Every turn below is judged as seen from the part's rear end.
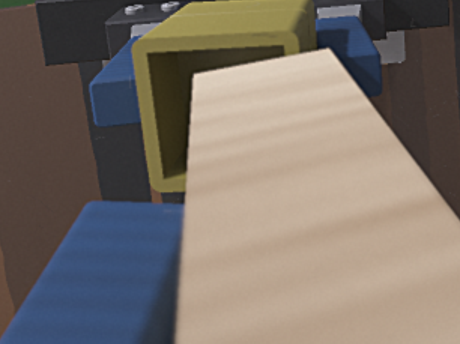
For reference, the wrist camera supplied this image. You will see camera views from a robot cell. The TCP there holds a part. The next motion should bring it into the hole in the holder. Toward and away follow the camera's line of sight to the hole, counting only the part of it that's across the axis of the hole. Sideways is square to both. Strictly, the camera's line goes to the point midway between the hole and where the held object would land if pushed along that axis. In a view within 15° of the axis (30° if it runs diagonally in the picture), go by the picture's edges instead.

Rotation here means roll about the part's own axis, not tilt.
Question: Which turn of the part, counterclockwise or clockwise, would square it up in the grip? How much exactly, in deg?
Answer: Clockwise, 9.1°
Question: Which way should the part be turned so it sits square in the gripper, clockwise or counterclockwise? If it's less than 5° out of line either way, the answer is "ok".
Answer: Clockwise
